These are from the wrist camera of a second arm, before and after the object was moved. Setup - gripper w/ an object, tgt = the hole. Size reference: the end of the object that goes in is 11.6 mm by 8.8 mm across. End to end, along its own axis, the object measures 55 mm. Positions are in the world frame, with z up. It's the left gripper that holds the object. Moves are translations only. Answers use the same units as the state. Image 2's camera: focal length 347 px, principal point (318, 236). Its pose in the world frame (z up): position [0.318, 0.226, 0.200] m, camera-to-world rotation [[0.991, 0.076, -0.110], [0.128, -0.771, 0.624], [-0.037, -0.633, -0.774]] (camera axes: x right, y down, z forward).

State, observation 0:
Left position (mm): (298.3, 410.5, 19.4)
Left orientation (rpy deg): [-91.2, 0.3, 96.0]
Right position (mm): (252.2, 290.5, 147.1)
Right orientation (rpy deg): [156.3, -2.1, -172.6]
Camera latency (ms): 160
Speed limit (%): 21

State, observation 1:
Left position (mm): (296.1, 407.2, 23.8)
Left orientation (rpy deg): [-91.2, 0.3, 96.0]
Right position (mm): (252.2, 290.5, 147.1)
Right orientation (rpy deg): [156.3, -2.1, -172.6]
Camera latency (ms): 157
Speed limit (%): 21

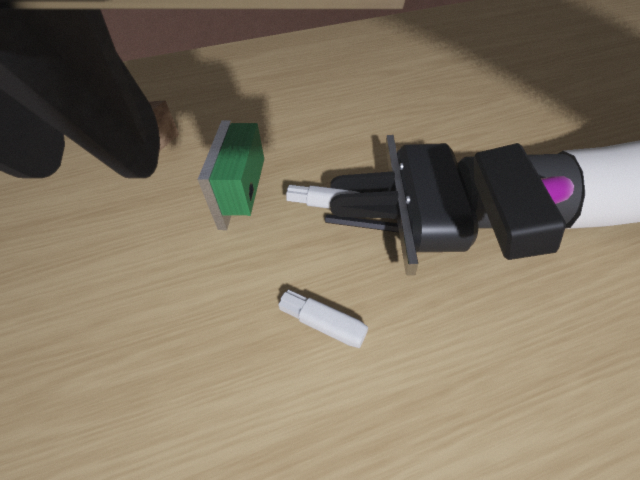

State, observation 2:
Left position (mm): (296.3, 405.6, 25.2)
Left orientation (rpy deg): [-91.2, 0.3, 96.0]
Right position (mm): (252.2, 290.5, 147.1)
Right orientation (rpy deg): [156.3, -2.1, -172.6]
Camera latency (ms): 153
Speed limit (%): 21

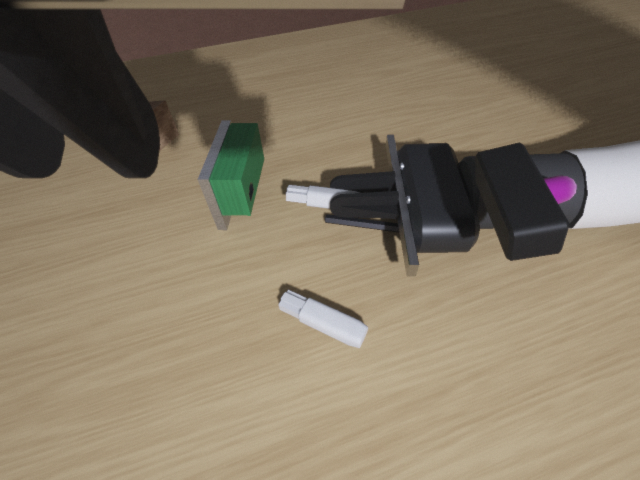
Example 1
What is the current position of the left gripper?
(296.3, 405.6, 25.2)

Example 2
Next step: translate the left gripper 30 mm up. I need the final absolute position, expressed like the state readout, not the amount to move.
(296.3, 405.6, 55.2)
